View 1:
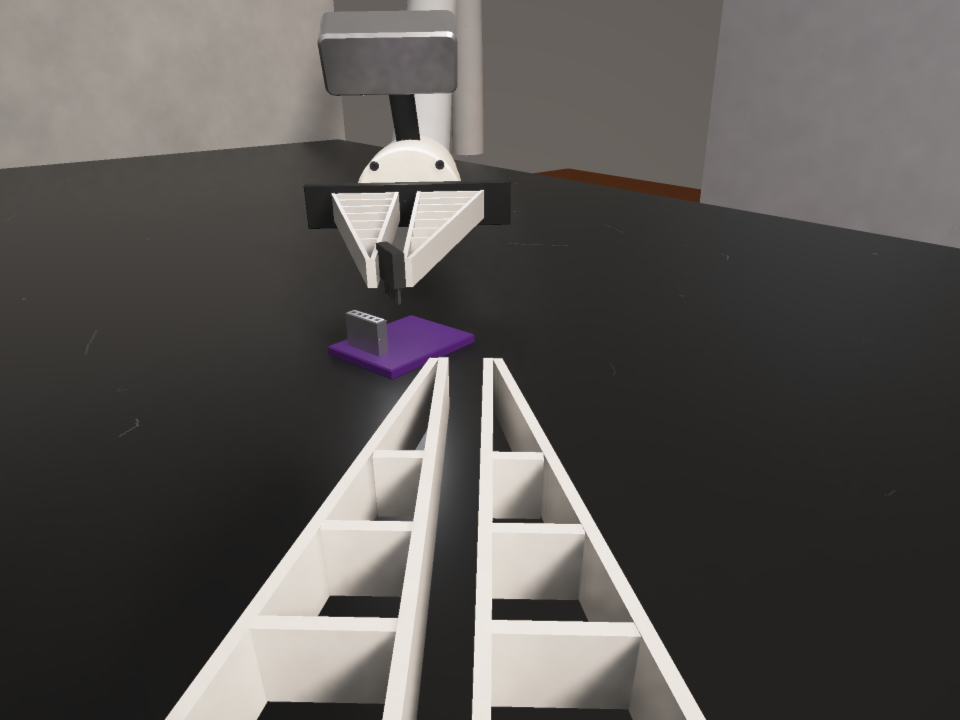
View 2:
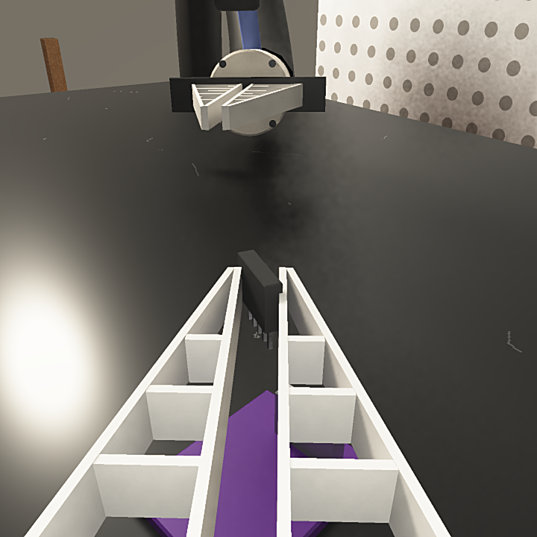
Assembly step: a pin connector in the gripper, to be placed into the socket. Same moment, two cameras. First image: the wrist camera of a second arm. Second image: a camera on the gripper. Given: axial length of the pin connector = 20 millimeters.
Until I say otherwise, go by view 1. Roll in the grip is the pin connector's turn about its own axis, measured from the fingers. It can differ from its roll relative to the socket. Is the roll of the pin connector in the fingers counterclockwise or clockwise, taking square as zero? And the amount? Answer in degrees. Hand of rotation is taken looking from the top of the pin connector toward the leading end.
counterclockwise, 24 deg

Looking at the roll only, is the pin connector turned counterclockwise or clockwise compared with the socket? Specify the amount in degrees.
clockwise, 24 deg

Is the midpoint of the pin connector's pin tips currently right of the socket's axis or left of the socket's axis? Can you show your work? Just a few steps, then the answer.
Leading end at (392, 298), socket at (365, 315)
Gap along the axis ≈ 11.7 mm
Pushed straight in, it lands at (394, 327)
Its miss has a component of 28.5 px right
Scale that way ≈ 2.59 px/mm
Offset = 28.5 / 2.59 = 11.0 mm
Answer: right

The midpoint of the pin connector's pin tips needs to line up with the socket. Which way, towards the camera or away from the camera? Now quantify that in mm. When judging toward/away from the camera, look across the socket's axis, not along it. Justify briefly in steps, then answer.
View 1: leading end at (392, 298), socket at (365, 315)
View 2: leading end at (259, 332), socket at (309, 405)
Let g be the gap along the axis, d the offset away from view 1's camera, and s the offset to the right in view 1
s ≈ 11.0 mm
In view 1 it looks 5.8 mm out along the axis: 0.94 g + 0.34 d - 0.01 s = 5.8
In view 2 it looks 17.2 mm out along the axis: 0.72 g - 0.68 d - 0.14 s = 17.2
Solving: g = 11.8 mm, d = -15.1 mm
Answer: away, 15.1 mm
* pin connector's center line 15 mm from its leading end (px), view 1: (390, 259)
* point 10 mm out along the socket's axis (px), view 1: (363, 292)
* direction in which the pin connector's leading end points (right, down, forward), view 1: [0.02, 0.91, 0.41]
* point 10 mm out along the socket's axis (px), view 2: (311, 373)
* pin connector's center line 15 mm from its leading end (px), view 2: (259, 282)
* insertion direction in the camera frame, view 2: [0.00, 0.87, 0.48]
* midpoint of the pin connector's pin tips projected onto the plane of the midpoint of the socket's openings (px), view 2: (260, 367)
